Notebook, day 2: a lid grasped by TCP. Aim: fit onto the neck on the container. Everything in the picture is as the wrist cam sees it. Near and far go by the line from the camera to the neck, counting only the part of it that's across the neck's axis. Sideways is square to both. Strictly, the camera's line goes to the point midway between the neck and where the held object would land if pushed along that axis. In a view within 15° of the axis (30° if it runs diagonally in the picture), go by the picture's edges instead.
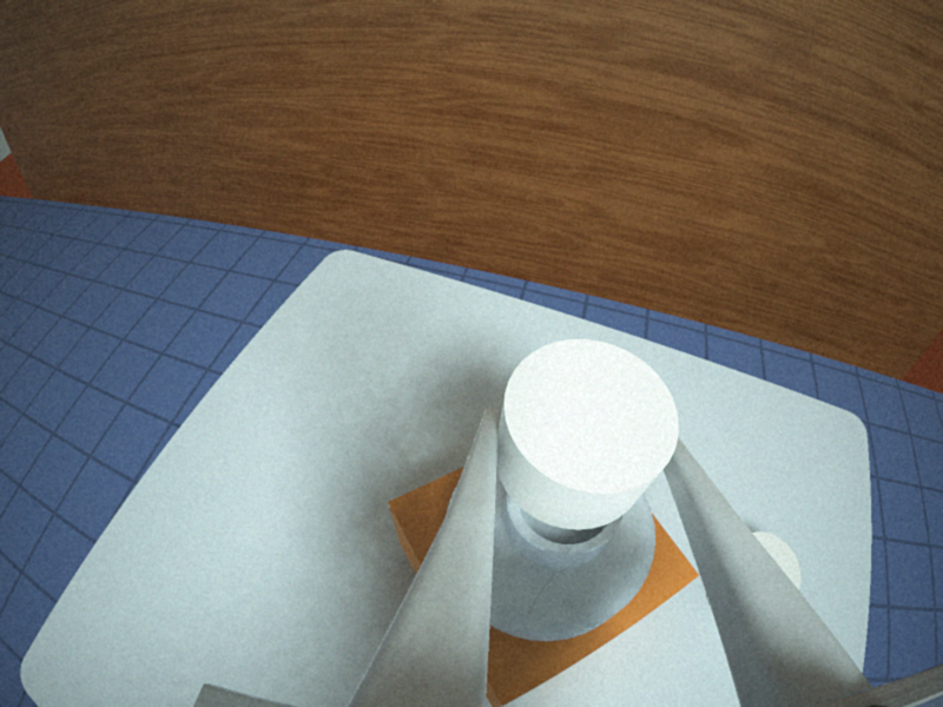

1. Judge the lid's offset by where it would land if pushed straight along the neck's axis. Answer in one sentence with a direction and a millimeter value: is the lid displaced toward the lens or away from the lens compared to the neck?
It is displaced 1.7 mm away from the lens.

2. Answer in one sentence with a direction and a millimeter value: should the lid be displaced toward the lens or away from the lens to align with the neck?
It should be displaced 1.7 mm toward the lens.

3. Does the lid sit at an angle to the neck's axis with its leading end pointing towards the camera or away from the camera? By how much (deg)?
1° away

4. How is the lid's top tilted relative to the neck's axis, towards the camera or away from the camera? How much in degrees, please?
1° towards

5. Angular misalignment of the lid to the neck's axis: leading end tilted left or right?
Left

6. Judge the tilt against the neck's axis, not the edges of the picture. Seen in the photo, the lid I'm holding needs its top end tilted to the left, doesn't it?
Yes
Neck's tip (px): (566, 498)
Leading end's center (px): (572, 455)
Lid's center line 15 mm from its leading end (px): (585, 429)
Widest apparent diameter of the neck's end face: 113 px
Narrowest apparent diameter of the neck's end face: 102 px
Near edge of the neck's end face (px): (545, 547)
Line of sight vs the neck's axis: 27°
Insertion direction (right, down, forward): [-0.01, 0.65, 0.76]
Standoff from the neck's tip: 23.2 mm
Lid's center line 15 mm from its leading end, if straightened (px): (583, 428)
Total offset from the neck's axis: 3.7 mm
